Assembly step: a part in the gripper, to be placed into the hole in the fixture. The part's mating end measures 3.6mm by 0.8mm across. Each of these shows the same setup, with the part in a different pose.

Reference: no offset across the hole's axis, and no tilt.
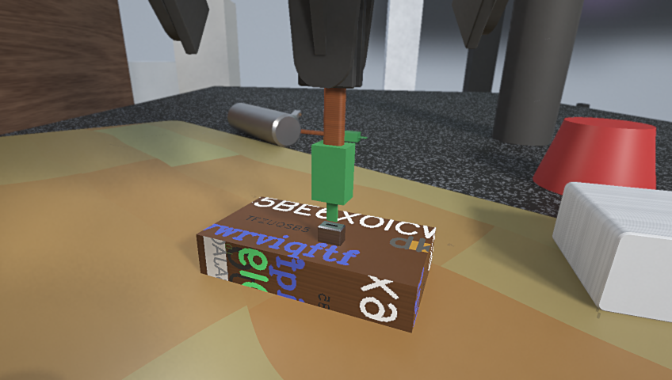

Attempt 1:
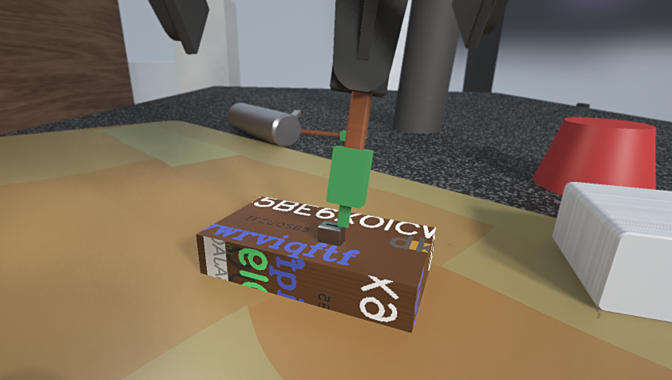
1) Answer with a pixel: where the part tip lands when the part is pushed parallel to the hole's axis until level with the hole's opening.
[342, 227]

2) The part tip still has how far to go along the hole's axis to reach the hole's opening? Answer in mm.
0.3 mm

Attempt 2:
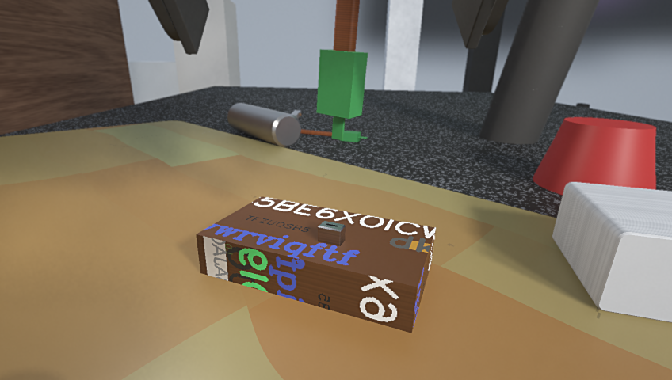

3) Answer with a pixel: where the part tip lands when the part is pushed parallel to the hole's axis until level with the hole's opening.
[335, 221]

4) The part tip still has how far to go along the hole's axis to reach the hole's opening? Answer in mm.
26.6 mm

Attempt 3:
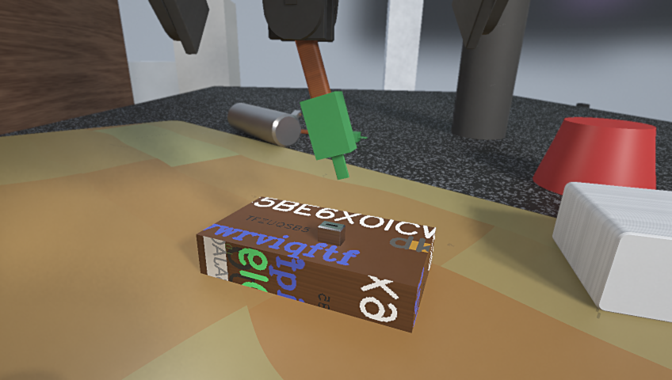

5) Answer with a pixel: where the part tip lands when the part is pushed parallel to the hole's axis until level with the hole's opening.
[341, 227]

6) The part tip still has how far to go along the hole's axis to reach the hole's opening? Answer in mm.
15.7 mm

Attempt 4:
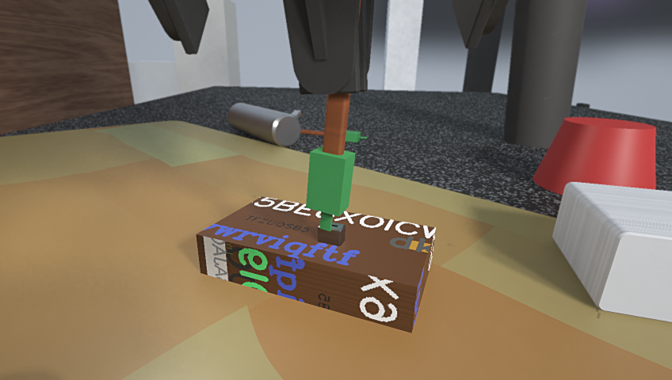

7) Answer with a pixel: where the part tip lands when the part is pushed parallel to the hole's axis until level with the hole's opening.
[325, 230]

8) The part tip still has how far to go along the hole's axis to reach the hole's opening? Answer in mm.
0.3 mm

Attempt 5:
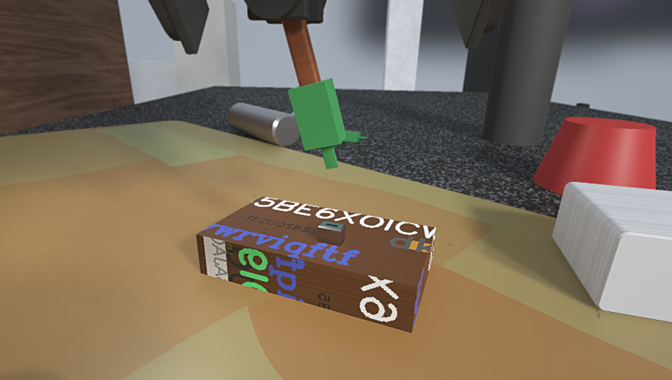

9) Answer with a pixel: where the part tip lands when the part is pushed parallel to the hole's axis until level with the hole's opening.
[331, 227]

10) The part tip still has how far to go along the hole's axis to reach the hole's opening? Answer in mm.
18.9 mm

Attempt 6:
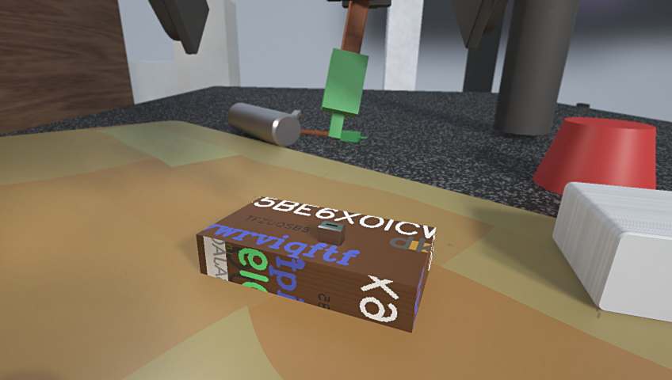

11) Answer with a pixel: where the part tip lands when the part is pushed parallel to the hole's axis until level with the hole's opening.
[332, 220]

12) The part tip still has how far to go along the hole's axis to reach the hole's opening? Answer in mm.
26.8 mm

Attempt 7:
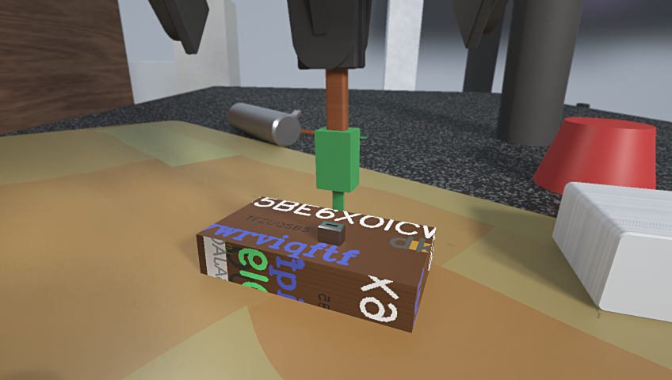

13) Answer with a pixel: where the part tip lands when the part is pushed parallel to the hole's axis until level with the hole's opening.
[337, 228]

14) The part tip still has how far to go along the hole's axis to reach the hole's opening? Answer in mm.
6.2 mm
